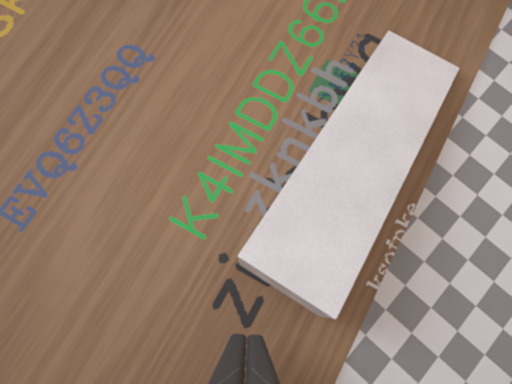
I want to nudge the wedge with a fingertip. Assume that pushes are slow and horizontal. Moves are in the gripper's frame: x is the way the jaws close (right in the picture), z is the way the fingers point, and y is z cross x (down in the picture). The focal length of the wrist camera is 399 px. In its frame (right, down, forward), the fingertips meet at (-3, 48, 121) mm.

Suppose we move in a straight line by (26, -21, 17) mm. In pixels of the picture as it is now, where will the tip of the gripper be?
(330, 264)

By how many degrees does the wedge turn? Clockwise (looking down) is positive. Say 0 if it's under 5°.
-9
